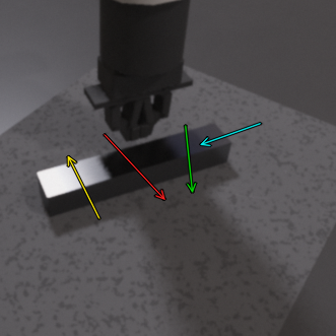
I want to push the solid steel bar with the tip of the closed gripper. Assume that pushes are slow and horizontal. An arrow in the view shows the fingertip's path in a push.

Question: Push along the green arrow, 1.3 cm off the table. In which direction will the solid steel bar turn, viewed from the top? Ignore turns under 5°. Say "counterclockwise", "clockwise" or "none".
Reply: clockwise
